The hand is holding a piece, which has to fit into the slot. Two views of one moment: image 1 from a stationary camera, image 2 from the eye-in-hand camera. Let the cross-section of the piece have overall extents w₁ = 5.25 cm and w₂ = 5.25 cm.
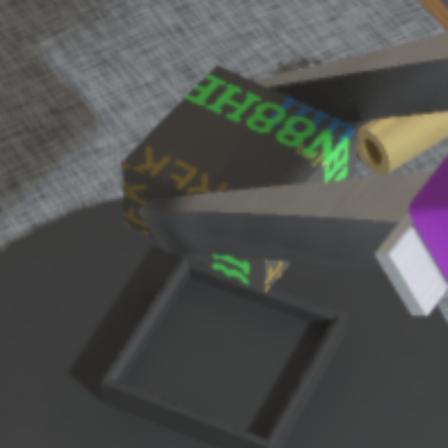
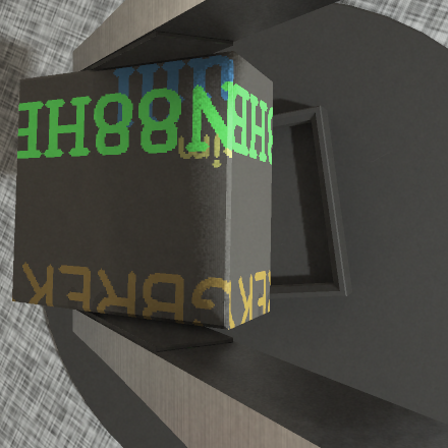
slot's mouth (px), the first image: (225, 346)
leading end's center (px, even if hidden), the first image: (239, 208)
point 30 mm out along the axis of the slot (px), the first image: (224, 290)
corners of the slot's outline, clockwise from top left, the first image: (188, 263), (332, 316), (264, 434), (115, 377)
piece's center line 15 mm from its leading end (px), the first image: (240, 175)
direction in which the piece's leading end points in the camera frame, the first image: [-0.02, 0.63, 0.77]
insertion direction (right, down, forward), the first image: [0.00, 0.60, 0.80]
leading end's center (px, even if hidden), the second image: (168, 195)
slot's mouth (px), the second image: (239, 210)
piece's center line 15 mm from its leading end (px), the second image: (140, 192)
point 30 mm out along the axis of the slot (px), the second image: (209, 211)
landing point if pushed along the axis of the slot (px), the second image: (248, 197)
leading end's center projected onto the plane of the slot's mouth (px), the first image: (240, 341)
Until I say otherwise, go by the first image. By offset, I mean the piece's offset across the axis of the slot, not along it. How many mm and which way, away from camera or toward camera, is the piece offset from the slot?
2.2 mm away from the camera.
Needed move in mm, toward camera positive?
2.2 mm
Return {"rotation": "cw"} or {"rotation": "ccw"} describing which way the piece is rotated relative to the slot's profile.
{"rotation": "cw"}
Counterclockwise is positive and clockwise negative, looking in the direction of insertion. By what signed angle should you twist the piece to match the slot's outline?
+8°
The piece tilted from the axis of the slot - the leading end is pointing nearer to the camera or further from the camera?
nearer
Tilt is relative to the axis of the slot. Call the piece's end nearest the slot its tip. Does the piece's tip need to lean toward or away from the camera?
It needs to lean away from the camera.
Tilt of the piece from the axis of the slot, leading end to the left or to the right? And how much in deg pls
1° left
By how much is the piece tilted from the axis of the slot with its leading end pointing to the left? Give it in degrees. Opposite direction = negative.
1
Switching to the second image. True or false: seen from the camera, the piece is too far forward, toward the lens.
True
